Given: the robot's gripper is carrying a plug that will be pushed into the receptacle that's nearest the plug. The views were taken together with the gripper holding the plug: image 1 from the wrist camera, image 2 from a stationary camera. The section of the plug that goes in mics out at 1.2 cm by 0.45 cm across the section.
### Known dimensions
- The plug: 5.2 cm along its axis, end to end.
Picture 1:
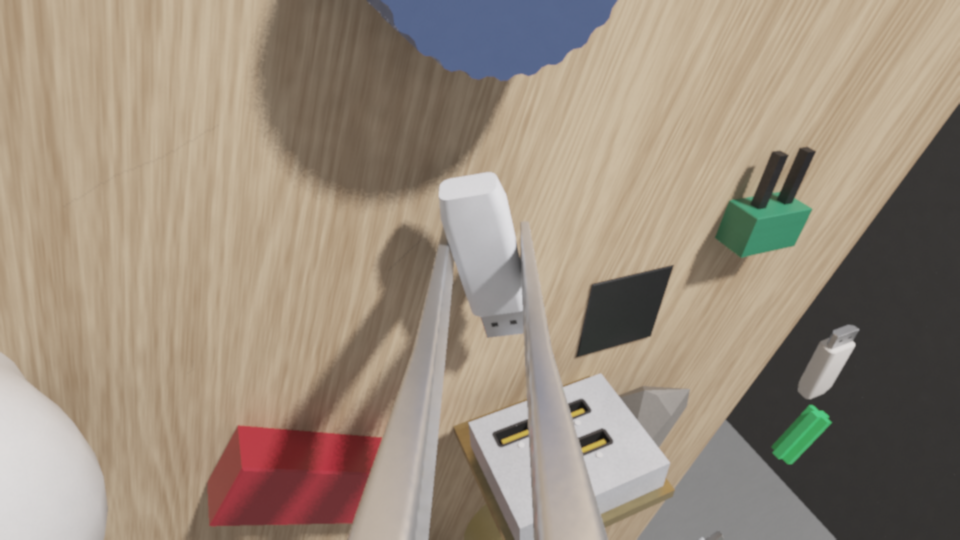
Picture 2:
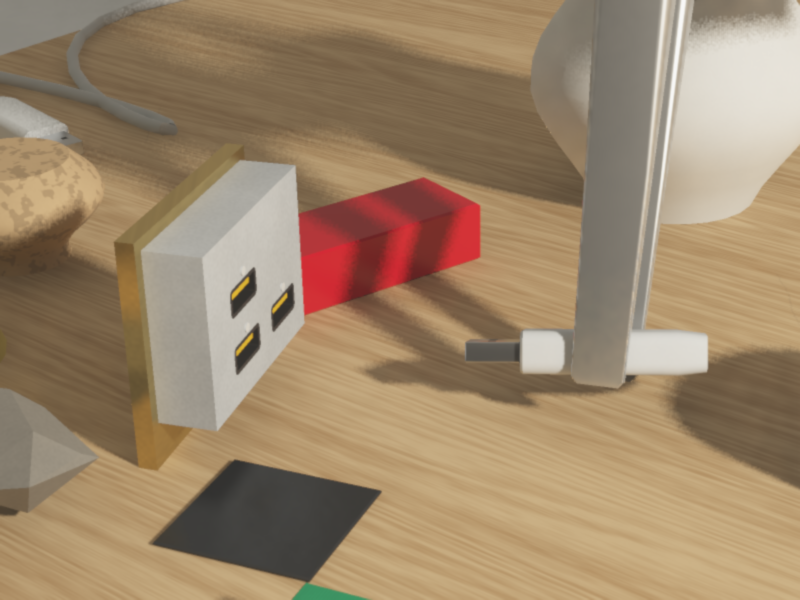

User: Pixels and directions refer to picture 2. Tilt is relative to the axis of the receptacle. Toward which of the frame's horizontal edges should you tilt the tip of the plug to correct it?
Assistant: Toward the top edge
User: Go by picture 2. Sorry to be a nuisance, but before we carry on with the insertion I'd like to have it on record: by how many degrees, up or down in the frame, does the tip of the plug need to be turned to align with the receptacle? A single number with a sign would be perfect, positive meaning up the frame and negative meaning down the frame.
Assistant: +6°
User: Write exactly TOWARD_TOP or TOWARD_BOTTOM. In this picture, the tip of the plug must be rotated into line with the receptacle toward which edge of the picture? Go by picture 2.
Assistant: TOWARD_TOP
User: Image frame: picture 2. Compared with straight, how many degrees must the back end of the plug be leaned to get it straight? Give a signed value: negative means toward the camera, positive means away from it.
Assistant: -9°
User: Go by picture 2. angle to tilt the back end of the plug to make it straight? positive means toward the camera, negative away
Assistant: +9°
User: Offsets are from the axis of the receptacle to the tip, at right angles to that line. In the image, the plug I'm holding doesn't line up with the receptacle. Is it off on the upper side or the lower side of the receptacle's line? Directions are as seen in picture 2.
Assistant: lower
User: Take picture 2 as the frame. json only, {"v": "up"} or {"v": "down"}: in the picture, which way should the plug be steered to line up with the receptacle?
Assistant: {"v": "up"}
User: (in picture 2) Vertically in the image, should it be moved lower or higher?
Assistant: Higher
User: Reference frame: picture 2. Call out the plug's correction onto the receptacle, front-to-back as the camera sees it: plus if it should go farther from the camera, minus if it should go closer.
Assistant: -2 mm
